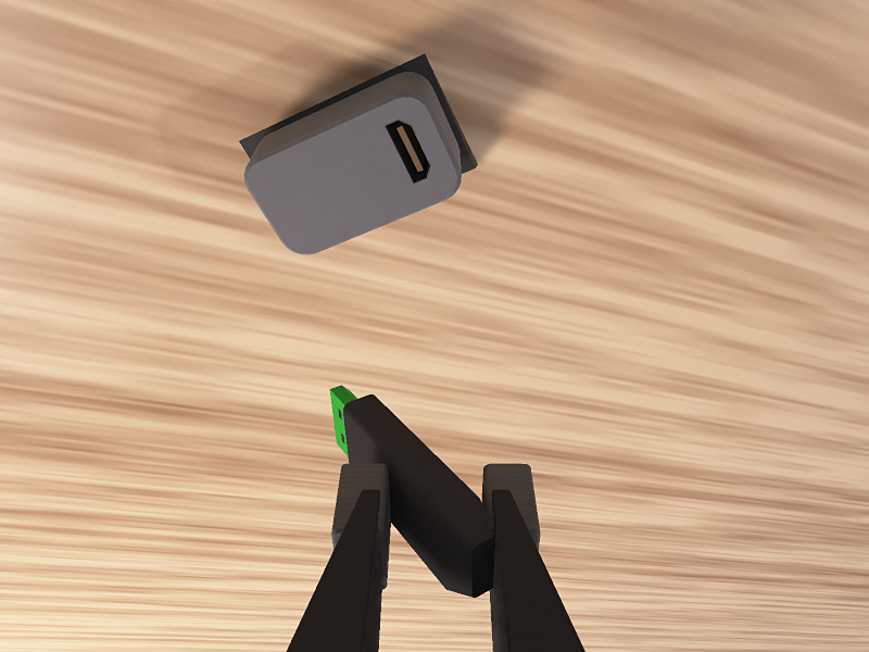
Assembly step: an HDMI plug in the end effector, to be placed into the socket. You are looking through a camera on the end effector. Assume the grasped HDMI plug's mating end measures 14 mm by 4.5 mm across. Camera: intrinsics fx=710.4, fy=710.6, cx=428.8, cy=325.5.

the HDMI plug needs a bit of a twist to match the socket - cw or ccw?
ccw
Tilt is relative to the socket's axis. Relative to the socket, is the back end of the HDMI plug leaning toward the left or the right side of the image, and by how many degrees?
Toward the right side, 31 degrees
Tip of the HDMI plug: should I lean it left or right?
Right.
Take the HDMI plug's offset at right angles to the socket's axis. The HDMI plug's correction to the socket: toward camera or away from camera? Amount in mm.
Toward camera, 44 mm.
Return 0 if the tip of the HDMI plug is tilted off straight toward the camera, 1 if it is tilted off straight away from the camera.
1
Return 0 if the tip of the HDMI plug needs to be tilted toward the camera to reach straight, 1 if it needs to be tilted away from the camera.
0
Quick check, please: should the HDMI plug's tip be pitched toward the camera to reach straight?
Yes
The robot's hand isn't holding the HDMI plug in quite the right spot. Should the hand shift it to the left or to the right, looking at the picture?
It should shift it to the right.
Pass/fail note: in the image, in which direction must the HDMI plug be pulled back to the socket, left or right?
Right
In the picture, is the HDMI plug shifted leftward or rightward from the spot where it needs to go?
It's shifted leftward.
